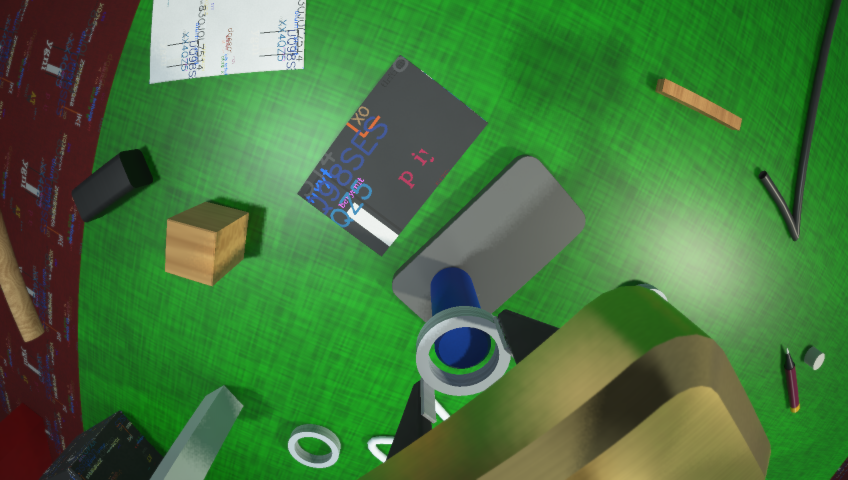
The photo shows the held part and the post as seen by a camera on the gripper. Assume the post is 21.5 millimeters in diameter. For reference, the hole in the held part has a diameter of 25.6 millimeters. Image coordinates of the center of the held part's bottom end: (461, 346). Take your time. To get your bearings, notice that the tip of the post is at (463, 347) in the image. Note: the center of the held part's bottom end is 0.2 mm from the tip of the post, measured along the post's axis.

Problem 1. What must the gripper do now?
It's lined up and straight, so guide it straight on.
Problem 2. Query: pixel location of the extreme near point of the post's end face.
(459, 326)
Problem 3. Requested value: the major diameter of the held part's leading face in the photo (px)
91 px
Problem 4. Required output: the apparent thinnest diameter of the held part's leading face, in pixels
76 px
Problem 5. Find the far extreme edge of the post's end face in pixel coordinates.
(467, 367)
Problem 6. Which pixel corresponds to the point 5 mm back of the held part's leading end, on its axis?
(463, 353)
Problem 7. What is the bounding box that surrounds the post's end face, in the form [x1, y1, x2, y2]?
[438, 326, 487, 367]
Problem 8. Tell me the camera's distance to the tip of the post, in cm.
16.0 cm
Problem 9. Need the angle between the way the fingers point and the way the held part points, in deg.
0°
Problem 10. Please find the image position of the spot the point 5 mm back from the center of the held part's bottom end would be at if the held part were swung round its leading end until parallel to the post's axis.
(463, 353)
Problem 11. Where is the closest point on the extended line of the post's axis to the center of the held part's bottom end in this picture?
(463, 347)
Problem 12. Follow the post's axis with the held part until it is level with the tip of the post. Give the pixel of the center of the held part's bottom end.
(461, 346)
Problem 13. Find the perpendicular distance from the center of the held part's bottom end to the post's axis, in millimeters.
0.9 mm
